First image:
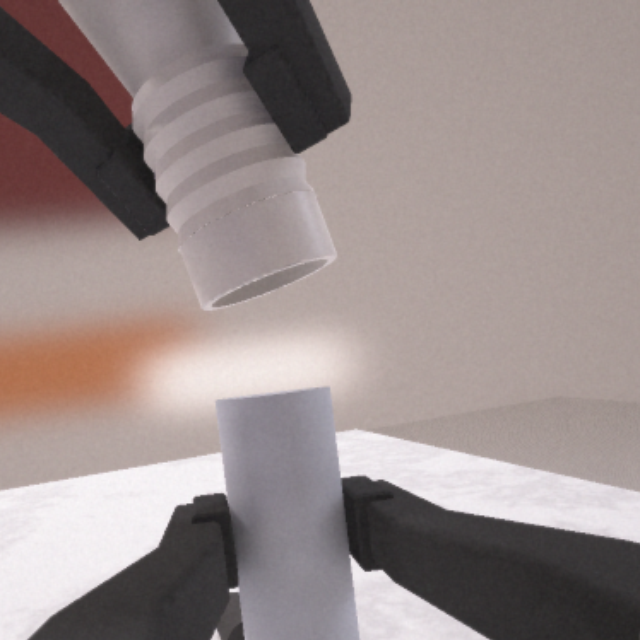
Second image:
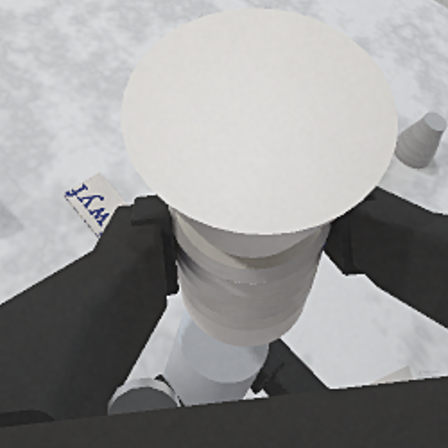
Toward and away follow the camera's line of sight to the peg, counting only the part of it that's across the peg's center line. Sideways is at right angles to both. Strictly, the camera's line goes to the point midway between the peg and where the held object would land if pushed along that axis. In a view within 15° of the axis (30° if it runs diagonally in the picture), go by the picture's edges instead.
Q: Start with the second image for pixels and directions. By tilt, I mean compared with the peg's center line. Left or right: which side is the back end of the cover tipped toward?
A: Left

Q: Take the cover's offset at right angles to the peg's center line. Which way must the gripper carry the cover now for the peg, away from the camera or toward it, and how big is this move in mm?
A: Toward the camera, 2.8 mm.

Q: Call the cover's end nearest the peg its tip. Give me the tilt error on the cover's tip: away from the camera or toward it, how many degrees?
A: Away from the camera, 12°

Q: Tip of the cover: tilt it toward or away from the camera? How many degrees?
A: Toward, 12°

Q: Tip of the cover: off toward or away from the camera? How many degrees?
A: Away, 12°
